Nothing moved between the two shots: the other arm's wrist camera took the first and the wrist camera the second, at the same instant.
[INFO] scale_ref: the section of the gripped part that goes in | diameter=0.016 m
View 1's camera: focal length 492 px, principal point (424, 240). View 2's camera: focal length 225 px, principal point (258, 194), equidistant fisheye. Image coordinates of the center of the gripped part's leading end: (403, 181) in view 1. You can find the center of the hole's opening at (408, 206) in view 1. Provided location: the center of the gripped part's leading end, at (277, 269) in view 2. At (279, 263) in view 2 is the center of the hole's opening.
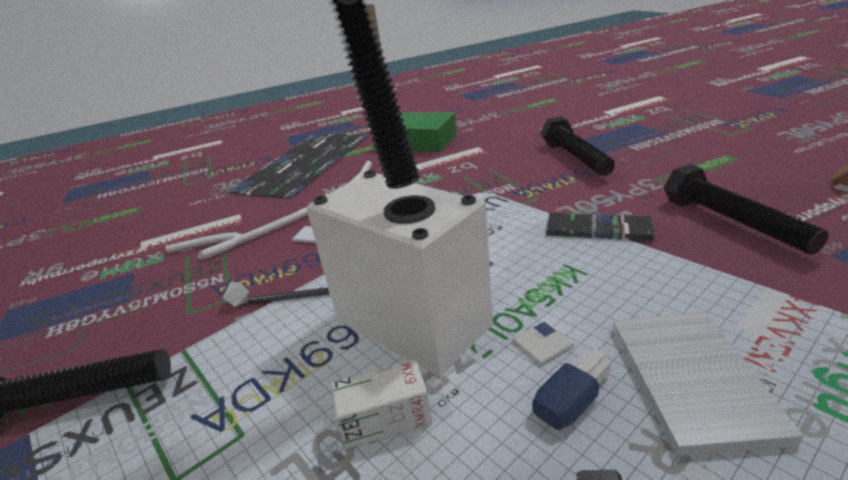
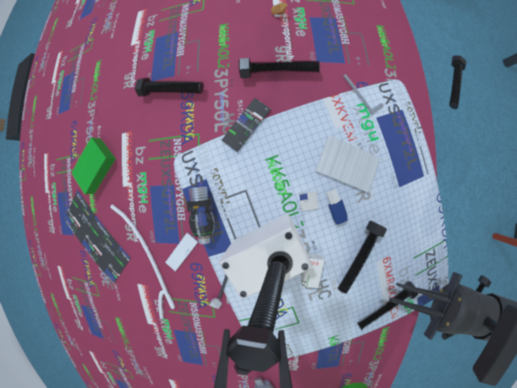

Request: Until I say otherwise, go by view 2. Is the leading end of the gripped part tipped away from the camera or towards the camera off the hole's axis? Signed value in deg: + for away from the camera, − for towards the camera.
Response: -6

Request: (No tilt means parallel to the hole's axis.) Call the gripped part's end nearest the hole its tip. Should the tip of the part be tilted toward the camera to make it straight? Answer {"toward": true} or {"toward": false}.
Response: {"toward": false}

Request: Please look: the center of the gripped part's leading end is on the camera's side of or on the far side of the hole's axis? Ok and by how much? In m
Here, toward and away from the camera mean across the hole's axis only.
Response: Far side, 0.0001 m
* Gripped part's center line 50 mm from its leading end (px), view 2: (267, 305)
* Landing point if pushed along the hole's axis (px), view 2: (277, 264)
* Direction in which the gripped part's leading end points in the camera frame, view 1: [0.26, 0.86, 0.44]
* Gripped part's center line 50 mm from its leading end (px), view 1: (368, 66)
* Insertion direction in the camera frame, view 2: [0.09, -0.08, 0.99]
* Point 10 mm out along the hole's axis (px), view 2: (280, 268)
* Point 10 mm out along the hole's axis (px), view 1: (405, 186)

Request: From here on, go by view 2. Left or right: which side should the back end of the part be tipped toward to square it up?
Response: Right
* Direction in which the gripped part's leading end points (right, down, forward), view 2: [0.20, -0.19, 0.96]
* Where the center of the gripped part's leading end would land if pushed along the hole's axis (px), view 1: (406, 204)

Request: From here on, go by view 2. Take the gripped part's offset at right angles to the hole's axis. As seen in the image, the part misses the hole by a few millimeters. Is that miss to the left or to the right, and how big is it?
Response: To the left, 2.3 mm

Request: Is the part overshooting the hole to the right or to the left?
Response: left
